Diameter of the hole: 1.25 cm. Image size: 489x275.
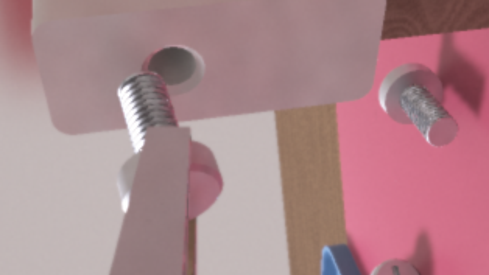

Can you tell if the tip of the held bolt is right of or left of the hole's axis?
left
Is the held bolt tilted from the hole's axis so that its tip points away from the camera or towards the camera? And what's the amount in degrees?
towards, 9°
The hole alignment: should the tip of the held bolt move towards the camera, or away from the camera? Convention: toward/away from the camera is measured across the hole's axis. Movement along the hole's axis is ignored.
away
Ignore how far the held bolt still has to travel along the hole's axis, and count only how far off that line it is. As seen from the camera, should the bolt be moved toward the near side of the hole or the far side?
far
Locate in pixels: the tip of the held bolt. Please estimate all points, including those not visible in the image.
[141, 86]
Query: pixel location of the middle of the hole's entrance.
[173, 71]
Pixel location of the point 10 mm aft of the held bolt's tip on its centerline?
[150, 116]
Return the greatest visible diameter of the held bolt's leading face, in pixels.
47 px
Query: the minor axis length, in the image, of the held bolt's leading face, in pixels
31 px
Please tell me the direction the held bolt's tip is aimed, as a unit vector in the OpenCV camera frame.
[-0.29, -0.77, 0.57]
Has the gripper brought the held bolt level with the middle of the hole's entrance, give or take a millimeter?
no
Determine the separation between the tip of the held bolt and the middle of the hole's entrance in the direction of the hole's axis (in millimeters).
7 mm
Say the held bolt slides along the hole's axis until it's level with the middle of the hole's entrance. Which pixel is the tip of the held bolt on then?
[138, 69]
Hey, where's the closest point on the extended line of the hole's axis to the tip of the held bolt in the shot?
[176, 88]
